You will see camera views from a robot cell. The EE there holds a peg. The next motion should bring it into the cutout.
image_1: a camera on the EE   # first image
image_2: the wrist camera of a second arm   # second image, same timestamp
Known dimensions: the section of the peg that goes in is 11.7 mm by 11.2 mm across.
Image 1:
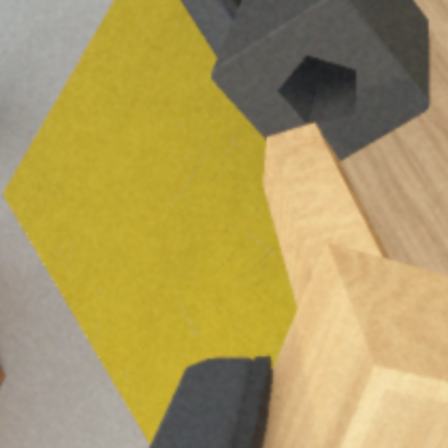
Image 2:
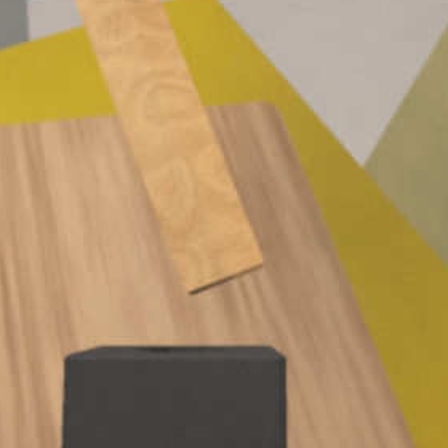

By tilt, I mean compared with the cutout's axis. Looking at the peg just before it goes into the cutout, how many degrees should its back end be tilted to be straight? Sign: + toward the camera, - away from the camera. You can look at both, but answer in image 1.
-18°
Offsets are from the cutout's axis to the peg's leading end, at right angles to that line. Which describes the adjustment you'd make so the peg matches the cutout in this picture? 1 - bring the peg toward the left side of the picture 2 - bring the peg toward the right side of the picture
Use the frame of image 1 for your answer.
2
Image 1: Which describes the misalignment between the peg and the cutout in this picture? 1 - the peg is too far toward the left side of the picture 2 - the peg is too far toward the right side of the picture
1
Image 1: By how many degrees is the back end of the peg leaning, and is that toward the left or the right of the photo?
12°, toward the right.
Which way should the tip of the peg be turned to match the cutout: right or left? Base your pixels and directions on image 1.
Right
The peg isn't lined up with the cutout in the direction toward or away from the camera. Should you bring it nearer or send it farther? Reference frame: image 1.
Nearer
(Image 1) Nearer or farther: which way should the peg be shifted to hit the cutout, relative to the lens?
Nearer
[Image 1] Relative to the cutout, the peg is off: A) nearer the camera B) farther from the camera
B
